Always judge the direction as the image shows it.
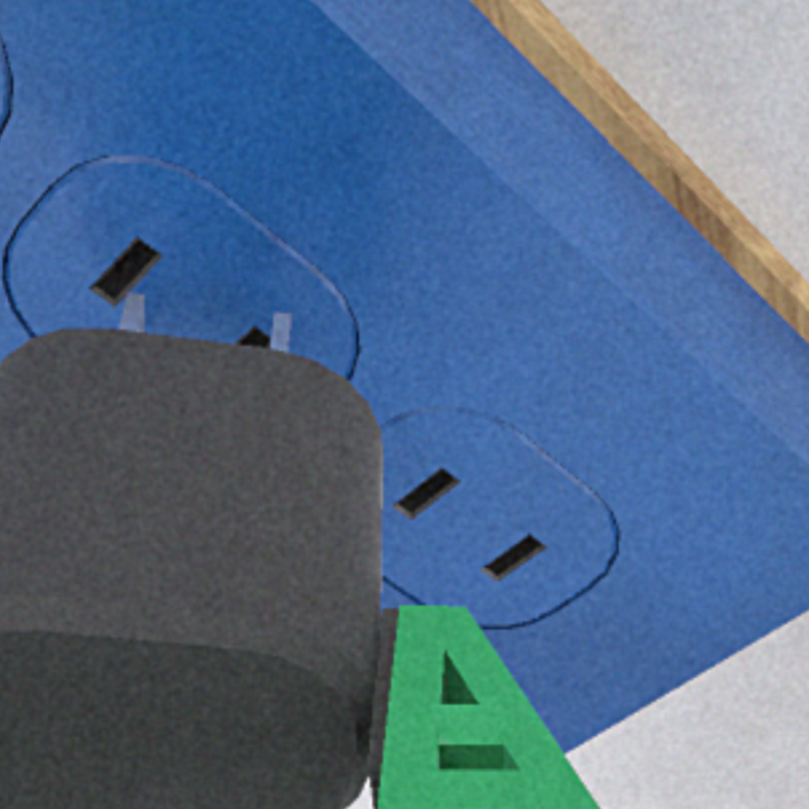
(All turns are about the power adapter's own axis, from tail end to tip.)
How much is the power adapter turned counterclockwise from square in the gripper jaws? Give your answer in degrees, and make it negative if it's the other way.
-11
